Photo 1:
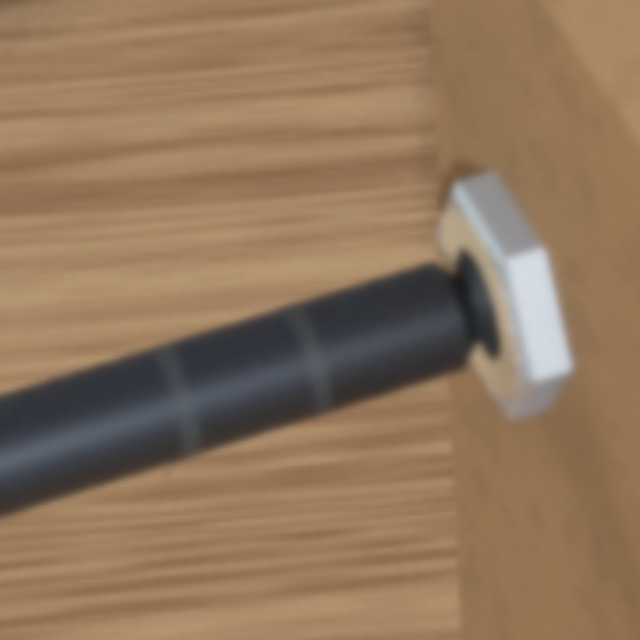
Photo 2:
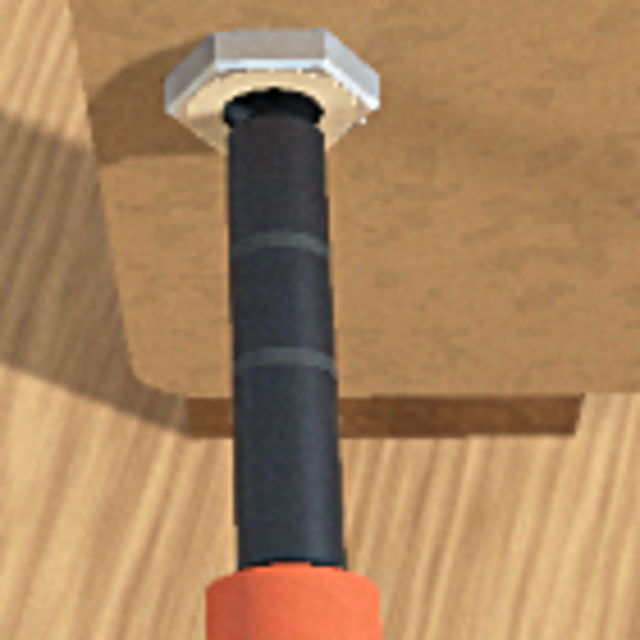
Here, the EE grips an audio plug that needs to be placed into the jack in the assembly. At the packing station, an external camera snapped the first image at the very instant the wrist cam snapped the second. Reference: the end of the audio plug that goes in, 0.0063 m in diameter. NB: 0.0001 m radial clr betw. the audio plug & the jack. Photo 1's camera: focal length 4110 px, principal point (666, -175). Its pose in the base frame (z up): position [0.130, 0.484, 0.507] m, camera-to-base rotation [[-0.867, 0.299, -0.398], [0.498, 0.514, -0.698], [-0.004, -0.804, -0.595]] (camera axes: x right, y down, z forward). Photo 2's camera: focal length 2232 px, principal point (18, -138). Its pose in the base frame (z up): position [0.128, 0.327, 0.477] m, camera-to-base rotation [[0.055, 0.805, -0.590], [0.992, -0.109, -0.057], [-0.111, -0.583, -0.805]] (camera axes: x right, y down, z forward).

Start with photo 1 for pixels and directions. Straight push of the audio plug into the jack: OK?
Yes. It's lined up and straight, so slide it straight in.
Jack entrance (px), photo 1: (478, 303)
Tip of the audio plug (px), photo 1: (462, 310)
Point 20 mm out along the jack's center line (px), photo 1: (136, 411)
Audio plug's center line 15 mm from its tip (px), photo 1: (206, 391)
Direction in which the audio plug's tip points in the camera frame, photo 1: [0.91, -0.25, 0.33]
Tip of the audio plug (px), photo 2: (274, 127)
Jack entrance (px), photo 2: (272, 112)
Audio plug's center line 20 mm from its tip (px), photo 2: (285, 424)
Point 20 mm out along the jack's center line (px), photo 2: (282, 407)
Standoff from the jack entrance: 1 mm
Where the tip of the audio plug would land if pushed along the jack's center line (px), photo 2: (274, 112)
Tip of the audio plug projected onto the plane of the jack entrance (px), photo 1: (479, 305)
